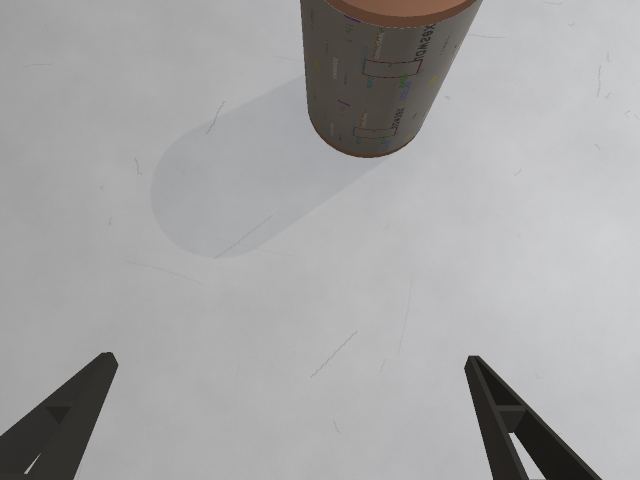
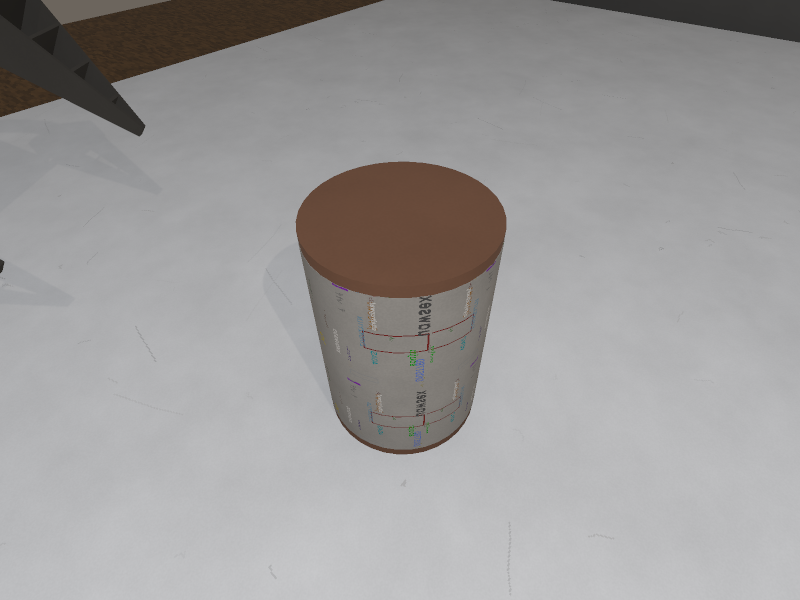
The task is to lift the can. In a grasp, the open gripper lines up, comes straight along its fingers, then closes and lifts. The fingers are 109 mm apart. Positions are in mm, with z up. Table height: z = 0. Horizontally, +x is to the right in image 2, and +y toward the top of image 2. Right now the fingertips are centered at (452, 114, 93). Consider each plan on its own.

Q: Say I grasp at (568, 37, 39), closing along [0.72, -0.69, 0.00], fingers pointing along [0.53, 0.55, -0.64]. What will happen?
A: The fingers miss it, and close on air.

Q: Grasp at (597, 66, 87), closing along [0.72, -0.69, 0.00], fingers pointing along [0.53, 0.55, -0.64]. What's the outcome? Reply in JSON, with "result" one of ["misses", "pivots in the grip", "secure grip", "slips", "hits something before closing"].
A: {"result": "secure grip"}

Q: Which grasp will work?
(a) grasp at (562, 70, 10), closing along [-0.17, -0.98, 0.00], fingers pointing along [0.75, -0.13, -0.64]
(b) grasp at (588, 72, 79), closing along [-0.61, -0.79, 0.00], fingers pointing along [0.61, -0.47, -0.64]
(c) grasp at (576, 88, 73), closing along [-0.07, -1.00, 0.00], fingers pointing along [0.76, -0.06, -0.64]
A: (b)

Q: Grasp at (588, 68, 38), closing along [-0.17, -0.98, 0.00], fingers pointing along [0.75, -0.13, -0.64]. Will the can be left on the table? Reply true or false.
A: false

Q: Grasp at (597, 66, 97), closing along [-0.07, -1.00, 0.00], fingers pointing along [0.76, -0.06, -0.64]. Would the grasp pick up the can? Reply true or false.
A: true
